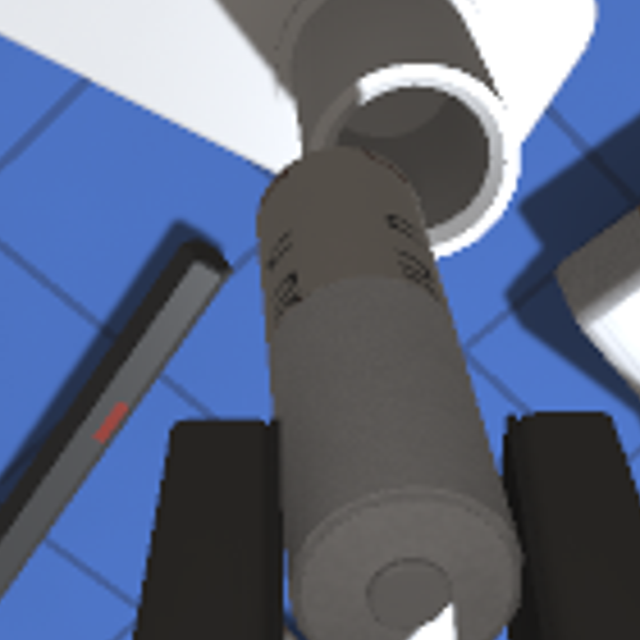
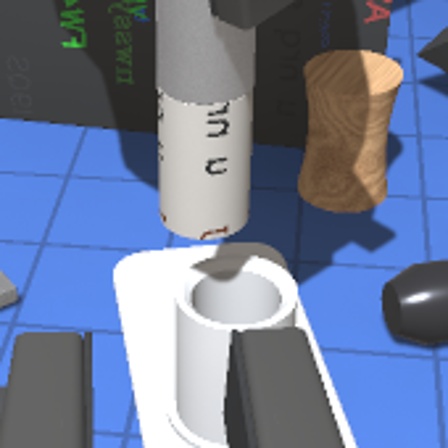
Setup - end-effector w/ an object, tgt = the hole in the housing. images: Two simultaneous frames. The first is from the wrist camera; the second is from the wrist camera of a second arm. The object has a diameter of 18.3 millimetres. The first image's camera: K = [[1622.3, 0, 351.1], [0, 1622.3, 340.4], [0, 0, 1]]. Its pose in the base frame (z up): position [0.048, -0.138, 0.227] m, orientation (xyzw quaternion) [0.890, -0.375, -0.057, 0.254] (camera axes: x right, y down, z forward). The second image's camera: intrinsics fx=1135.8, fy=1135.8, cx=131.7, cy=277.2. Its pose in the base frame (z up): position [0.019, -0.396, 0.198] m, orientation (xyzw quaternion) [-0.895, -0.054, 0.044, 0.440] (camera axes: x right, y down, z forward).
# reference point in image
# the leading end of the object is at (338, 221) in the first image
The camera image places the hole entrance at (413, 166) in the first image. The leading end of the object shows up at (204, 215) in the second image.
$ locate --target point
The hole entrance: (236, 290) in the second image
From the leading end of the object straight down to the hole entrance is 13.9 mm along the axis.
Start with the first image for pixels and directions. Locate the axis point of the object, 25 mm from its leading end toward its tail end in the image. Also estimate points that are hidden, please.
(359, 332)
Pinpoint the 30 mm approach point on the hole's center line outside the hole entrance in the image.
(448, 283)
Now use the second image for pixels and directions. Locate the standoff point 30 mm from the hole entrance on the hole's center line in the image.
(240, 168)
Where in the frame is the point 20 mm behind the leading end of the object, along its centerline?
(204, 130)
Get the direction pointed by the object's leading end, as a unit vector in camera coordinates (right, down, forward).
[0.03, 0.79, 0.61]
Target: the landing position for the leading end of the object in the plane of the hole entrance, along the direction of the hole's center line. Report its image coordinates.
(203, 269)
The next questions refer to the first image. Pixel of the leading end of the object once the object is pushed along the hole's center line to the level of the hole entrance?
(328, 171)
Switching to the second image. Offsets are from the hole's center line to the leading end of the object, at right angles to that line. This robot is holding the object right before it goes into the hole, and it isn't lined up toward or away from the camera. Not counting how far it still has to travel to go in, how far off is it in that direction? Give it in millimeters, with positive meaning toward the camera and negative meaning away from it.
-7 mm
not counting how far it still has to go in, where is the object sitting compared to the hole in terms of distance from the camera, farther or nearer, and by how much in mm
farther, 7 mm
